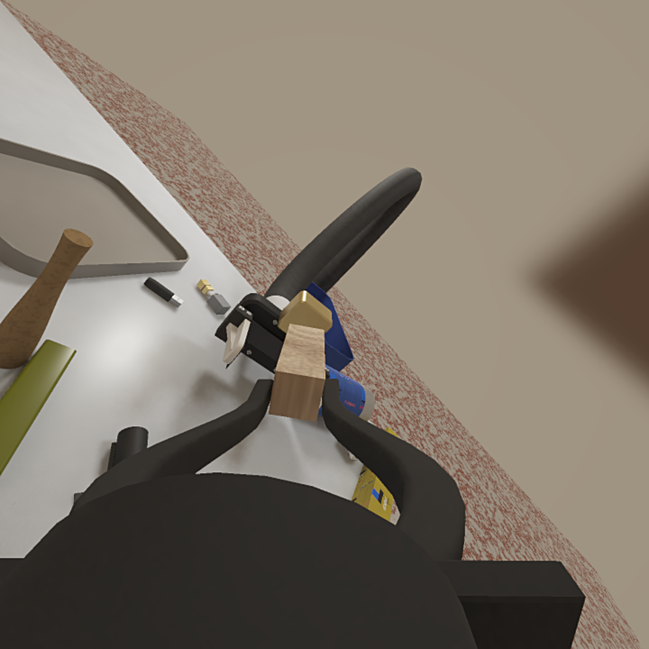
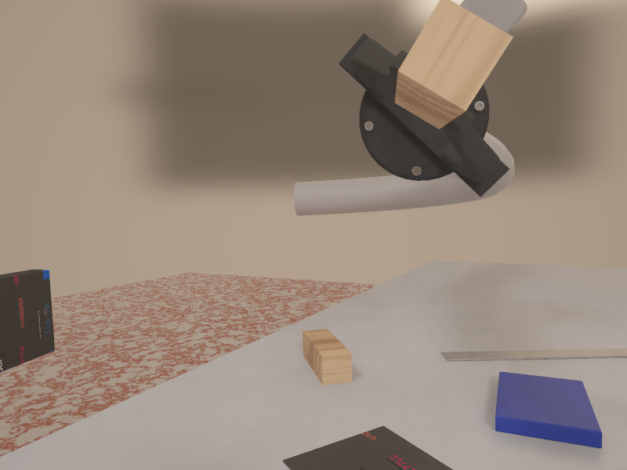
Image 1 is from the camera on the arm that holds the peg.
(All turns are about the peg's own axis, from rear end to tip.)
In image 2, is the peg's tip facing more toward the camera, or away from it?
toward

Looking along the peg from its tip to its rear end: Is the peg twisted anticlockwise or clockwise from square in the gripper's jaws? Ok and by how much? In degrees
anticlockwise, 12 deg

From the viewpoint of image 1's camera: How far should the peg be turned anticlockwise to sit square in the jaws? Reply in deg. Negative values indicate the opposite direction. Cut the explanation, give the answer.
12
